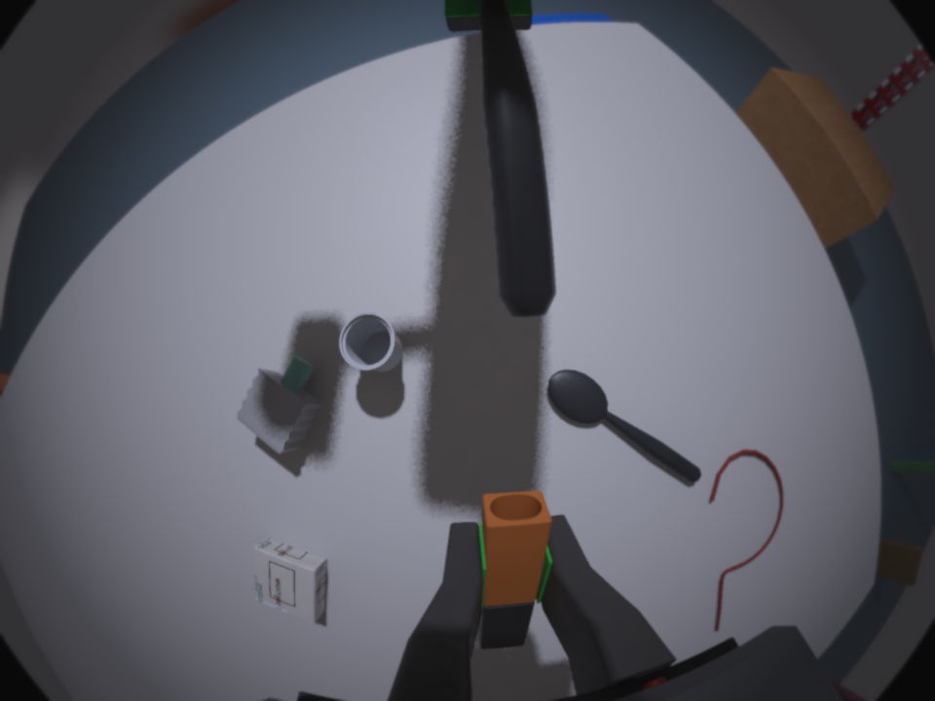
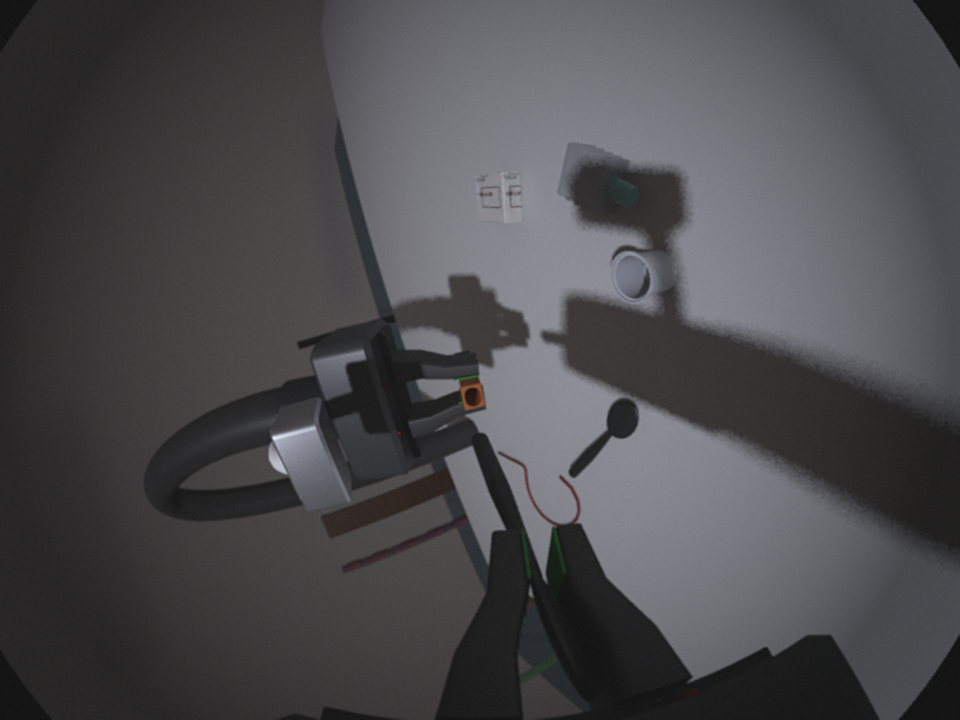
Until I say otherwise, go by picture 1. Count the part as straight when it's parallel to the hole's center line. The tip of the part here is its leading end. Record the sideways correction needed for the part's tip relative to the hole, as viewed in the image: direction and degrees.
Left, 4°
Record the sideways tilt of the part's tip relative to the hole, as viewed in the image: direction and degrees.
Right, 4°
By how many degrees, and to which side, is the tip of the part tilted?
4° to the right
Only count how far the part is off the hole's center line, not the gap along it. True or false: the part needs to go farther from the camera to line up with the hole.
True
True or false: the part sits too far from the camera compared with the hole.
False
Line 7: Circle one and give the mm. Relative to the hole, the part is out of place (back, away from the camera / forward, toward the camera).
Forward, toward the camera, 1.9 mm
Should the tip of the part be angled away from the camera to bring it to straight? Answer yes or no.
yes
